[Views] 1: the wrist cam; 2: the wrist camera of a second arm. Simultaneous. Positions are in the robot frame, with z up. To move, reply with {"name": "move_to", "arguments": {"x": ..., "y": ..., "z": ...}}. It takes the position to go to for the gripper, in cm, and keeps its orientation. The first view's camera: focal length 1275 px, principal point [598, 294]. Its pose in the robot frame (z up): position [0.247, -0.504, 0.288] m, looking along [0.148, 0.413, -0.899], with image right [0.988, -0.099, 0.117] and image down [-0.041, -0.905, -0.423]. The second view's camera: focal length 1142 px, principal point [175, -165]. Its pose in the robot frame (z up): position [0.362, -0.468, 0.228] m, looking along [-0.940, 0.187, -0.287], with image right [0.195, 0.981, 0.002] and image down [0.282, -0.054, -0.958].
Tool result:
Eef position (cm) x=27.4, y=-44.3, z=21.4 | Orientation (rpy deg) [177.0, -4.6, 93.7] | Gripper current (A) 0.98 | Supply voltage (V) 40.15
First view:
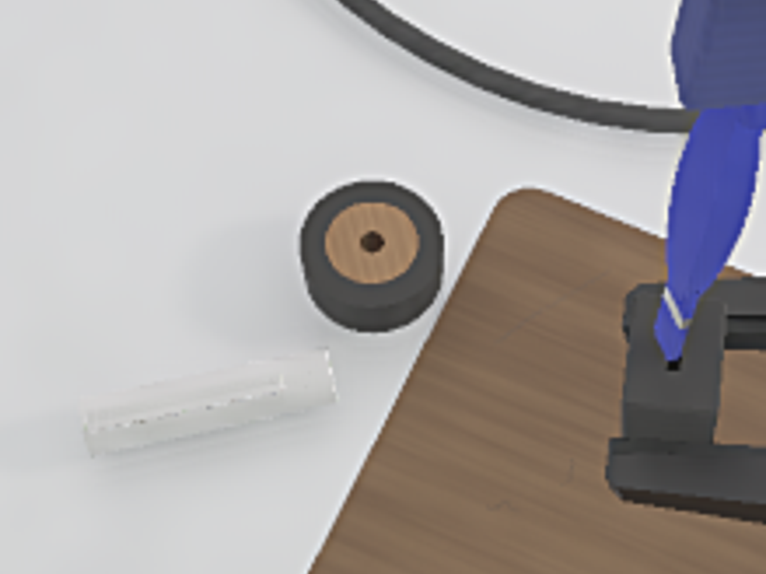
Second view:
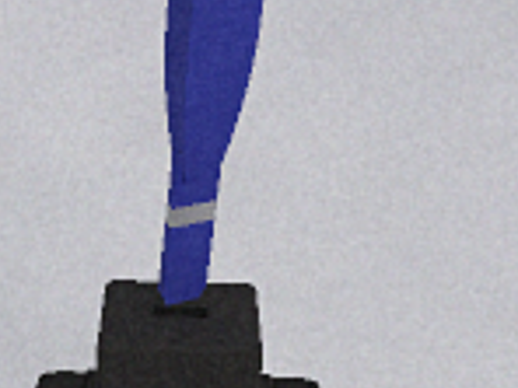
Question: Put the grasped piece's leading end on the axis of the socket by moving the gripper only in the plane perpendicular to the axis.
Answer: {"name": "move_to", "arguments": {"x": 27.5, "y": -44.3, "z": 21.4}}
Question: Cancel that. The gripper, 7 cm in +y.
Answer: {"name": "move_to", "arguments": {"x": 27.4, "y": -37.3, "z": 21.4}}
